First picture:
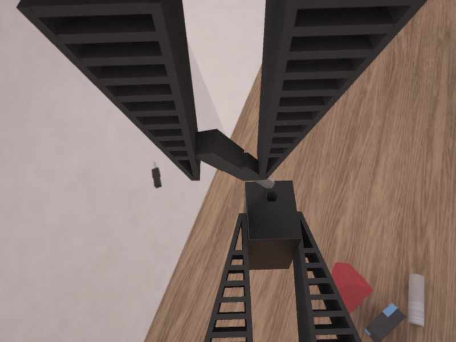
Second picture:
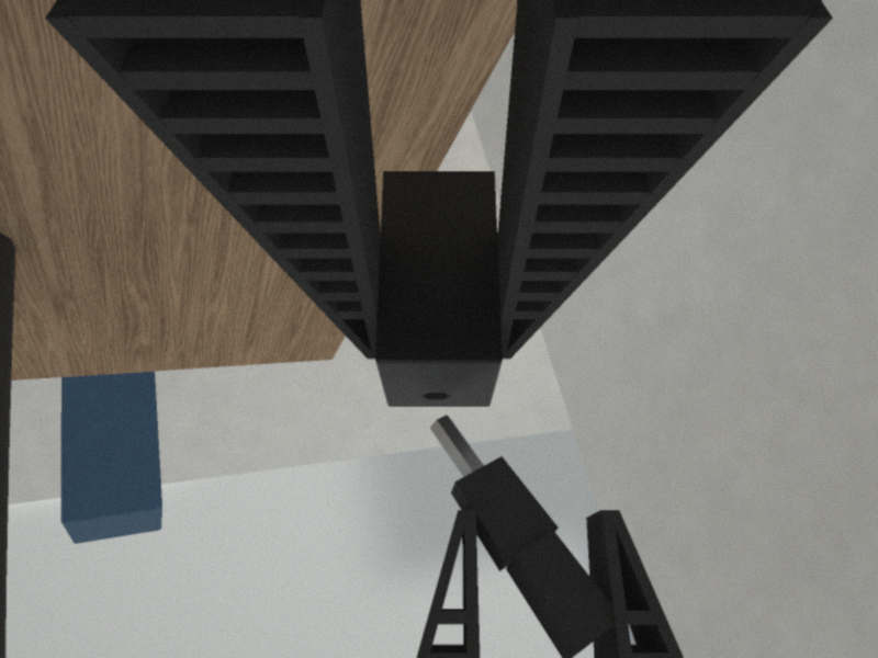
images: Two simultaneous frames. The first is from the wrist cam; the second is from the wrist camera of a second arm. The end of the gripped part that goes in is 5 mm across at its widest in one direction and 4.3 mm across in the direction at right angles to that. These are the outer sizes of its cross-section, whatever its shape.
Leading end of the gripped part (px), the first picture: (270, 183)
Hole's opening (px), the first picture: (271, 196)
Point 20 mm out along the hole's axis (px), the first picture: (276, 170)
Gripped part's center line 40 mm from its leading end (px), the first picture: (215, 150)
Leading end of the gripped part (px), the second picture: (439, 422)
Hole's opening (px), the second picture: (436, 396)
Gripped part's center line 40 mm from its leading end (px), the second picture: (567, 603)
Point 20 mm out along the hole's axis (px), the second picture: (436, 501)
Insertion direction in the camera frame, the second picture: [0.00, -0.92, 0.38]
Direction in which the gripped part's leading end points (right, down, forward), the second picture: [-0.54, -0.70, 0.46]
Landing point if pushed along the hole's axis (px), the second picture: (439, 401)
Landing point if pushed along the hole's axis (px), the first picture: (269, 188)
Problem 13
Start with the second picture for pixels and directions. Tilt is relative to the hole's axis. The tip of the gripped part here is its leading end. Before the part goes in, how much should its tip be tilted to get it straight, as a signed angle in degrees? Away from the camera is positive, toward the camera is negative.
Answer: -11°
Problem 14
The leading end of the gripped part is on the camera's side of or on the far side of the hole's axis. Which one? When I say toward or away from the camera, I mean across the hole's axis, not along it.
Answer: Far side
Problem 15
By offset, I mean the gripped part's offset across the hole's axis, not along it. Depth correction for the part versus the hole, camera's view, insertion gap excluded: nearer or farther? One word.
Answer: nearer
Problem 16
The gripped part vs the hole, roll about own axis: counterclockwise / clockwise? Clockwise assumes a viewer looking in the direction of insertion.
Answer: Clockwise
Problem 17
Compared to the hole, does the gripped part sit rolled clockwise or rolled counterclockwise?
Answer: Clockwise
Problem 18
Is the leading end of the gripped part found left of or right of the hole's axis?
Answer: Right
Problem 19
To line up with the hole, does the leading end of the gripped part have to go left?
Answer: Yes
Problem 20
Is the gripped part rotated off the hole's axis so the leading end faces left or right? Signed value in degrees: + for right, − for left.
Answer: -33
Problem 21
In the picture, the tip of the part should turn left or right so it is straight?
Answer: right
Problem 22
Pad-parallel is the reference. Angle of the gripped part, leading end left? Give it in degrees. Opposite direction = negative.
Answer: 33
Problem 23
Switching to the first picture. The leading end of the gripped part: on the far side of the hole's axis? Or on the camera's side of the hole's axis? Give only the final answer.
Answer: Far side
